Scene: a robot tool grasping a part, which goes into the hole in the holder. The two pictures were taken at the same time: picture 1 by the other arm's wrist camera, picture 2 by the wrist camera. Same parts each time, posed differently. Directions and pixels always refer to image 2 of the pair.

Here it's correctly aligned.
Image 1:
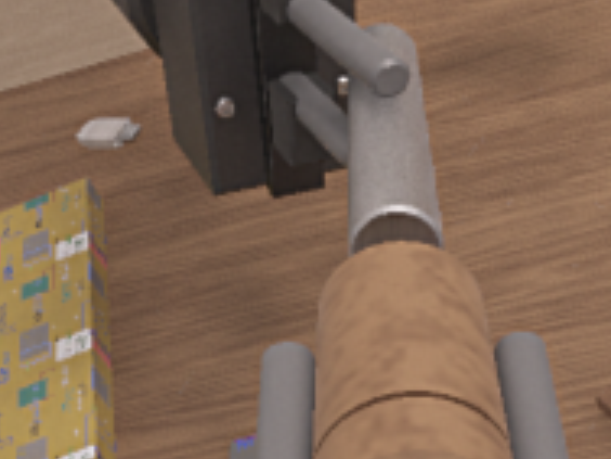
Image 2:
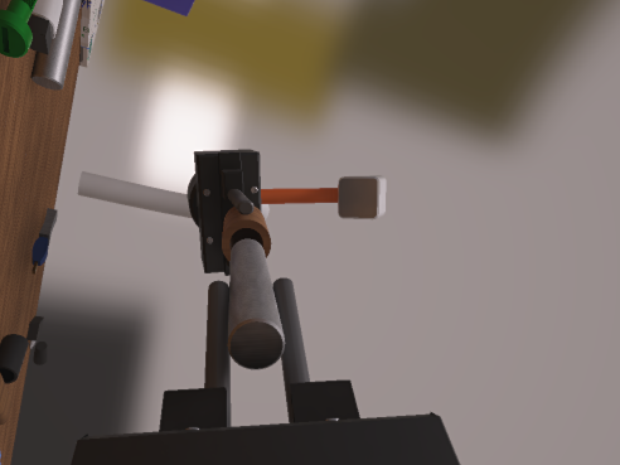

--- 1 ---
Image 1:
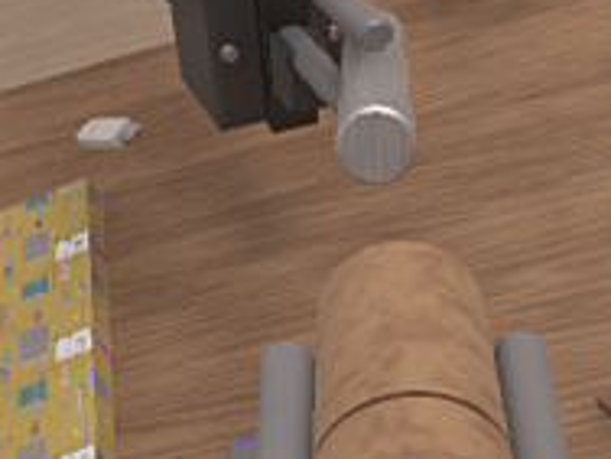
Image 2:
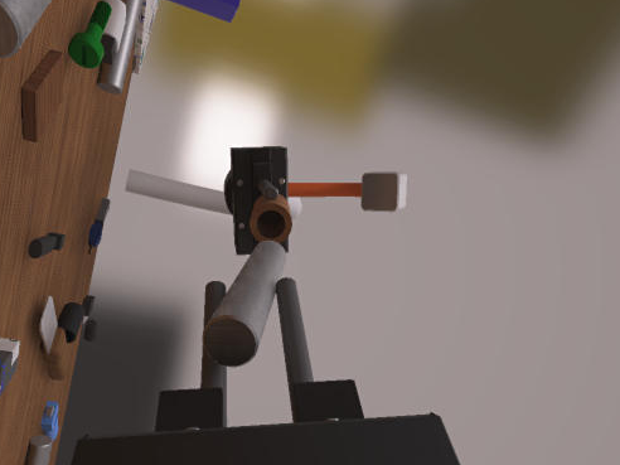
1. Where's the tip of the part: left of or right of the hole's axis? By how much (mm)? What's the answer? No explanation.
0.1 mm left

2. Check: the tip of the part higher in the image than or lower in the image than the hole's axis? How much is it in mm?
2.6 mm lower

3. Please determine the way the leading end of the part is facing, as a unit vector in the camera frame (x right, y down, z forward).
[0.13, -0.29, 0.95]

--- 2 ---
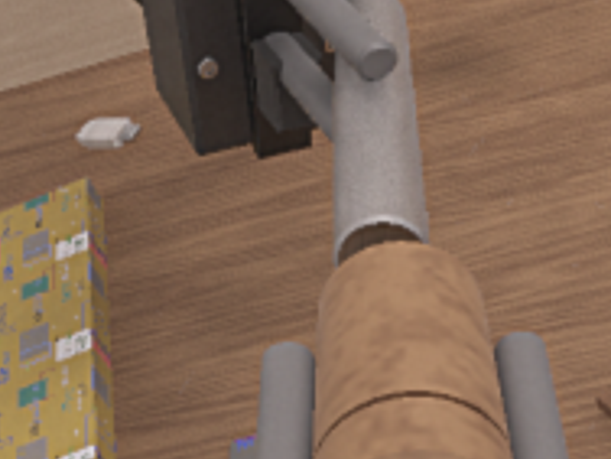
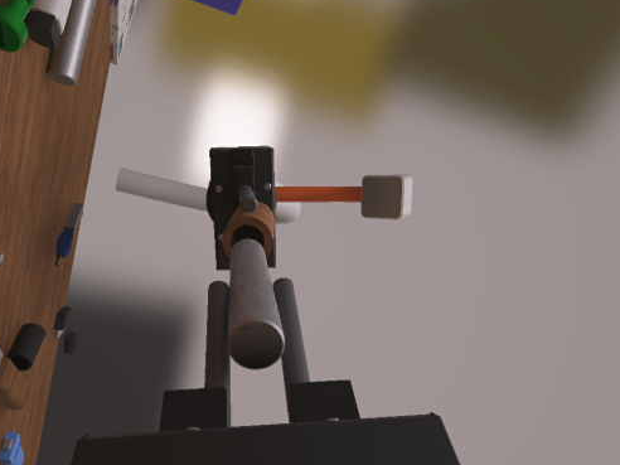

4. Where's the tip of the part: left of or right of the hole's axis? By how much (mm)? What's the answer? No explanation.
1.9 mm right

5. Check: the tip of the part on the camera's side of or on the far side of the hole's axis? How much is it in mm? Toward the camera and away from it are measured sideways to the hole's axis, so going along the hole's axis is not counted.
2.1 mm to the far side

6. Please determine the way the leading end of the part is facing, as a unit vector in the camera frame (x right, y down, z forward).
[-0.07, -0.30, 0.95]

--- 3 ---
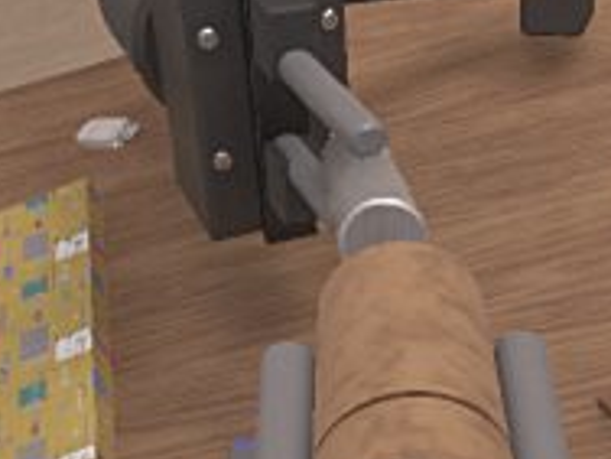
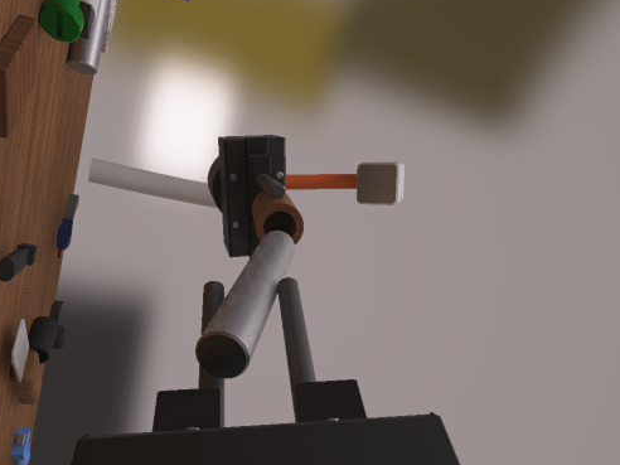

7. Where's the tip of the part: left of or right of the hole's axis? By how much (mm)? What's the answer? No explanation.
4.3 mm left

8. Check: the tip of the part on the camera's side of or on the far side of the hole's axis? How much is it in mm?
0.7 mm to the far side

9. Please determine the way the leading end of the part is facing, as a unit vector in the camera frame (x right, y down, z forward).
[0.20, -0.39, 0.90]
